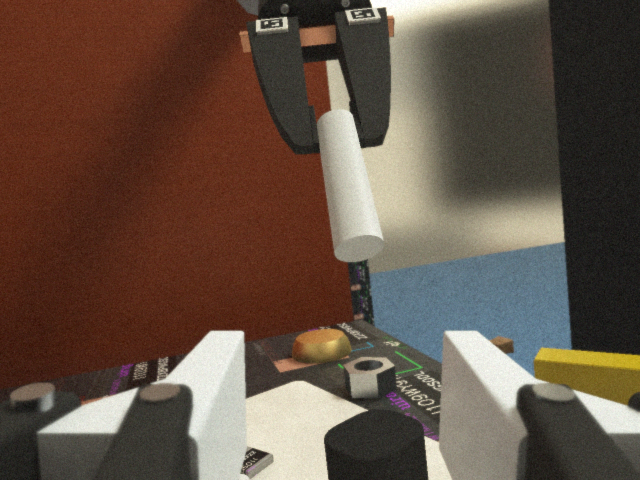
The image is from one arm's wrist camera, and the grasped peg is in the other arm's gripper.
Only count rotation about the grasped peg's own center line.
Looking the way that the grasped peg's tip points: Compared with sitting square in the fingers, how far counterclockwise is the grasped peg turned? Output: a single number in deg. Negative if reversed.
-14.3
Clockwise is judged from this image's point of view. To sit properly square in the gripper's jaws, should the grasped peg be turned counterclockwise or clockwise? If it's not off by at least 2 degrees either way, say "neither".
clockwise
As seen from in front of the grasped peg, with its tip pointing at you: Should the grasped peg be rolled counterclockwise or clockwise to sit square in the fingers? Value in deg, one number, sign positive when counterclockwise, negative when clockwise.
-14.3
